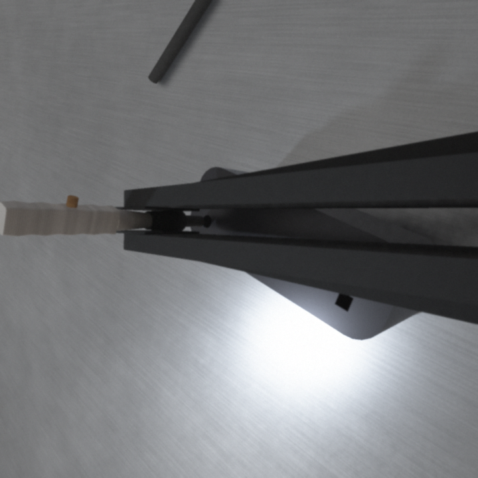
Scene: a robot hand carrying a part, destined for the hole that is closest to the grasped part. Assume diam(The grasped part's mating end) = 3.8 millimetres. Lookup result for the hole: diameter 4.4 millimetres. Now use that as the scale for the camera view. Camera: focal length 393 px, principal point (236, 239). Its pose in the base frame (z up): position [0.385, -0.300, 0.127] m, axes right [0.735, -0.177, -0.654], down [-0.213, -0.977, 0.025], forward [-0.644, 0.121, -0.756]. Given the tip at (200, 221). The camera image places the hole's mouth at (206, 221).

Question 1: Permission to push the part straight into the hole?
Yes. It's lined up and straight, so guide it straight in.
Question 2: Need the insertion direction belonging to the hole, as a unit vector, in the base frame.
[0.00, 0.00, -1.00]
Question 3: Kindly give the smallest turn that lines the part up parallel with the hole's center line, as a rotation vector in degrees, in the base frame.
[0, 0, 0]
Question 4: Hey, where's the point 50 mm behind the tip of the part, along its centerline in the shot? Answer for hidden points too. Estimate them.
(47, 219)
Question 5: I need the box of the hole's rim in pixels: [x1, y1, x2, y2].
[202, 214, 211, 227]
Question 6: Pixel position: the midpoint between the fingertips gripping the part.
(139, 220)
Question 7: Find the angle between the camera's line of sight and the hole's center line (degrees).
45°
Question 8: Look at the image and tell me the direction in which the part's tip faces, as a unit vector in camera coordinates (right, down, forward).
[0.65, -0.03, 0.76]
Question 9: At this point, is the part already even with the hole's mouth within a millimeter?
no
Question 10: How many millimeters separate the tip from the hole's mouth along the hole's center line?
2.9 mm
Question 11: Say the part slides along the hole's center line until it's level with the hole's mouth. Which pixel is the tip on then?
(206, 221)
